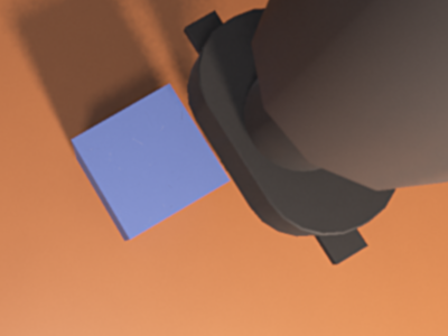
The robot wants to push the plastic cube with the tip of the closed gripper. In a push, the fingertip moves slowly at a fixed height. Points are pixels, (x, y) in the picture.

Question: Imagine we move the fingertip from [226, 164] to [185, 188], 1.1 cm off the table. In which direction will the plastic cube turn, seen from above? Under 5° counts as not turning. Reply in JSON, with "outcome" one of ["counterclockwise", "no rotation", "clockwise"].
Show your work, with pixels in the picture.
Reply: In the picture, it goes mostly left.
The center of mass is at [145, 168]. Projected to the push's height, it's at [142, 173].
The push's line passes below the center of mass.
Pushing left, below the center of mass, turns it clockwise.
Answer: {"outcome": "clockwise"}
